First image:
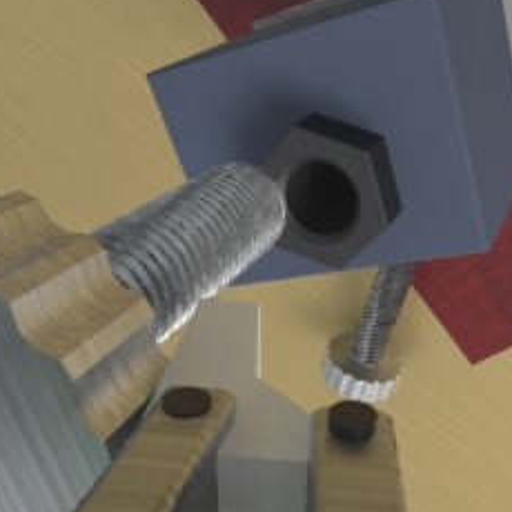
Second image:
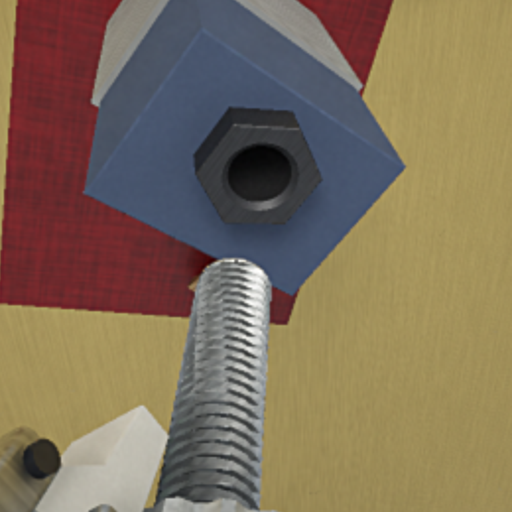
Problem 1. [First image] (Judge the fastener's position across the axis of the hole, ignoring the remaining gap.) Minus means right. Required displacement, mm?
1.0 mm
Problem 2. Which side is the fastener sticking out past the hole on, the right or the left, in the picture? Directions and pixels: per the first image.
right
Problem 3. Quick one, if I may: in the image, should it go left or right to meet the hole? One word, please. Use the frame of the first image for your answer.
left
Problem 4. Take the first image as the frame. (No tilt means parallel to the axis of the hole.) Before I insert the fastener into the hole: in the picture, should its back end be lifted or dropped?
Dropped
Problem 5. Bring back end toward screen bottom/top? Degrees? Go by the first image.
Toward screen bottom, 7°
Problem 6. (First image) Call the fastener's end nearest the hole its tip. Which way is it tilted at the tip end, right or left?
left
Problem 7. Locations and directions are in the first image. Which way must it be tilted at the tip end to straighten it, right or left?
right
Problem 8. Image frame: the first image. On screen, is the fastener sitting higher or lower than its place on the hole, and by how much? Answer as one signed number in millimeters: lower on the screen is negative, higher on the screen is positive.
+15.0 mm
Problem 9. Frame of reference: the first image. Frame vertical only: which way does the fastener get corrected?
Toward the bottom
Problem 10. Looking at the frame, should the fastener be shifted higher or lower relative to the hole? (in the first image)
Lower
